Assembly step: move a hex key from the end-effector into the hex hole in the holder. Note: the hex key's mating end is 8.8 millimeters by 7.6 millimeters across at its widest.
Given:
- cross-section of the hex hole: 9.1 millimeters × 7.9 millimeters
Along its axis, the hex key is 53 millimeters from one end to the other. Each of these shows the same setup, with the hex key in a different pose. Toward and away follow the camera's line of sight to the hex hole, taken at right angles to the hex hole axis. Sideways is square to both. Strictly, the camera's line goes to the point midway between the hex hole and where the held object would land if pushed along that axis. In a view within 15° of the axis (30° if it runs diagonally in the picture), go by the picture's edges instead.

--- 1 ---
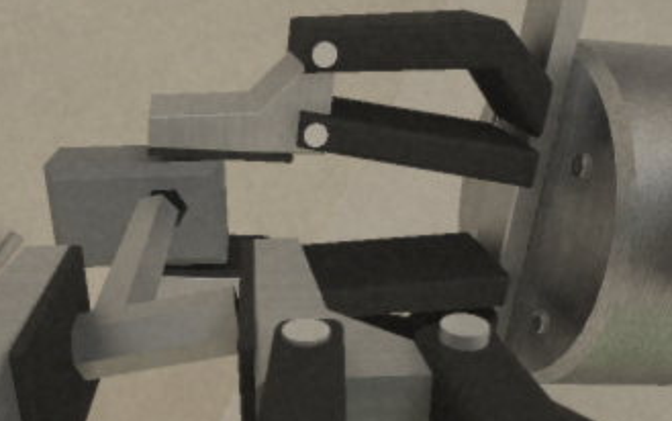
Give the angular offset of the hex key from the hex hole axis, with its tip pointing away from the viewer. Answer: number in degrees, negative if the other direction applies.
0

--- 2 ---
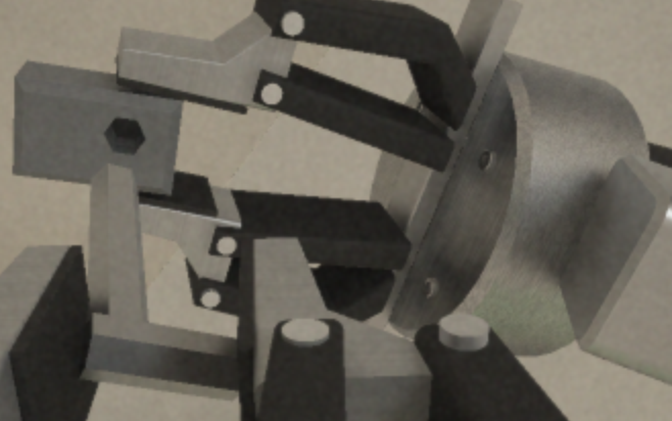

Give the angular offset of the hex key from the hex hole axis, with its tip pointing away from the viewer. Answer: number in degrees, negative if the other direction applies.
-4

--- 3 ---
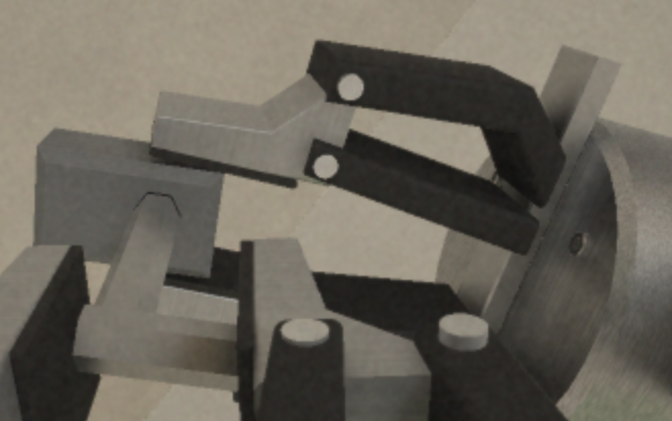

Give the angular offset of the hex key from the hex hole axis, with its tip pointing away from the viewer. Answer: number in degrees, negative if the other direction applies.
0

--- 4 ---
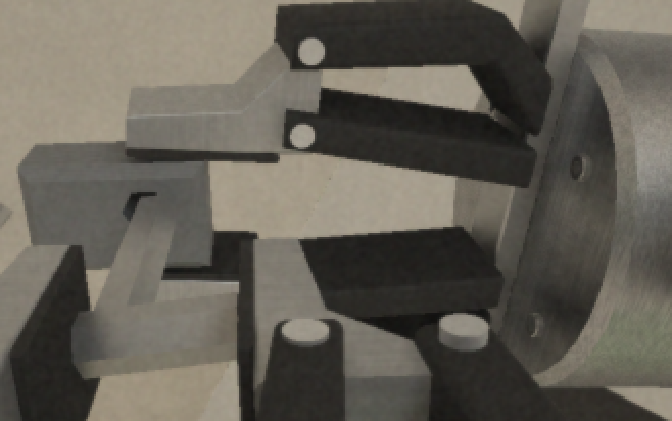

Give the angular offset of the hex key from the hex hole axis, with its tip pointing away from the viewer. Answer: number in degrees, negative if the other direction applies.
3

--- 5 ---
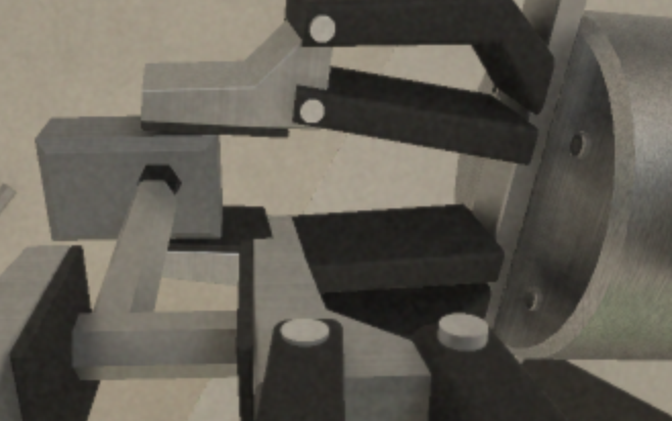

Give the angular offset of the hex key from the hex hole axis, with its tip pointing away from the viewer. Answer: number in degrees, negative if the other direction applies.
0

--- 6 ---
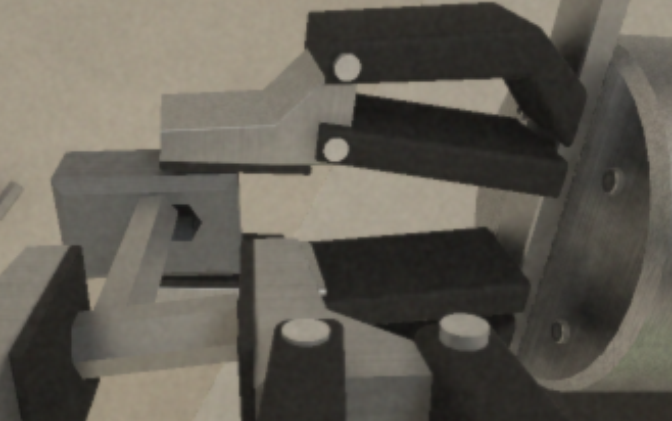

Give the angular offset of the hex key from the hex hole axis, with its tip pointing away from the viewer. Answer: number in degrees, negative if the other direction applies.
6
